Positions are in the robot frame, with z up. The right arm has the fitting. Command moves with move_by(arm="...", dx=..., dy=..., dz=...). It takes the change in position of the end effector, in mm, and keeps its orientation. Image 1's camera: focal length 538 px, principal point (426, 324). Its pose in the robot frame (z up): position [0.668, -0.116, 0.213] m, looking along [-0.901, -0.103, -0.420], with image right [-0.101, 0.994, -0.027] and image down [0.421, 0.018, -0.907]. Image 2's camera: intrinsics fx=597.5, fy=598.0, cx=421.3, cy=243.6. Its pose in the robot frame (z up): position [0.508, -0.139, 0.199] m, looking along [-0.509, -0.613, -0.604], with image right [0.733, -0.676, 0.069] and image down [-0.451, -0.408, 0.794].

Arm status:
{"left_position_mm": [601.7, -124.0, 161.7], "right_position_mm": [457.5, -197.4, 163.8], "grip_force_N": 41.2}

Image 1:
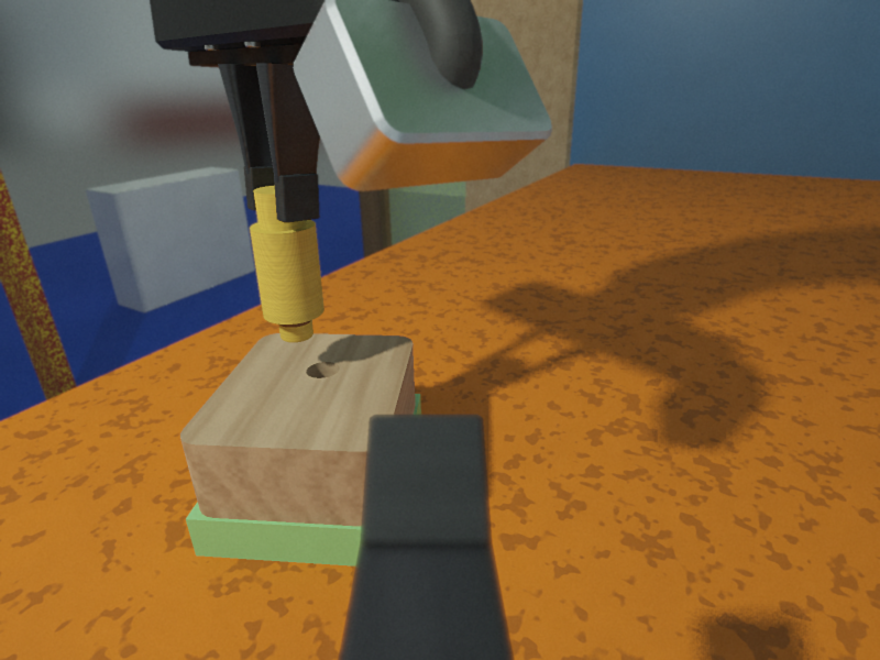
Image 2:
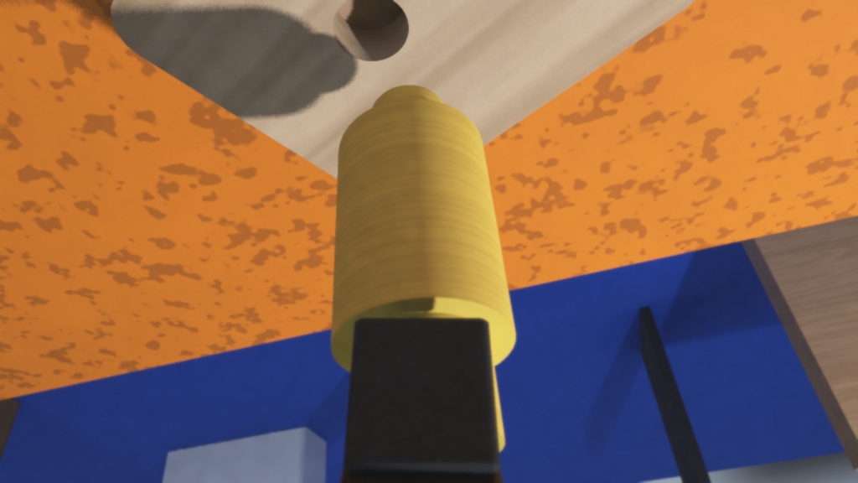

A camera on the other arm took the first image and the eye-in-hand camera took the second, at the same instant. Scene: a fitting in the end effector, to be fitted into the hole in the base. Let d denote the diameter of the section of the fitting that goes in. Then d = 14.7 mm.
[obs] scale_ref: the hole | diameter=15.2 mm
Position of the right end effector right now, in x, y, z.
[457.5, -197.4, 163.8]
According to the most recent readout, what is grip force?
41.2 N
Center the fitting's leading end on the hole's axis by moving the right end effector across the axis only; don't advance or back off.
move_by(arm="right", dx=0.7, dy=10.1, dz=0.0)
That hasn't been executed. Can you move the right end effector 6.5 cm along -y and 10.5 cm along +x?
move_by(arm="right", dx=105.0, dy=-65.0, dz=0.0)
